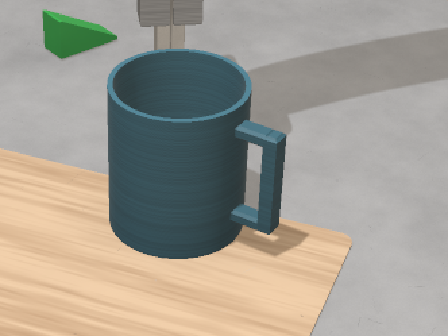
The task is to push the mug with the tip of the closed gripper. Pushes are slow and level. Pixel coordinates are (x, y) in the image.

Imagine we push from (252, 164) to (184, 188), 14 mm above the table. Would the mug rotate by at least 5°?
Yes.

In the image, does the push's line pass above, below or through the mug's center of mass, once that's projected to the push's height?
Above it

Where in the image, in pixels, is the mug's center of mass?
(185, 165)

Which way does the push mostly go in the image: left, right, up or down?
left
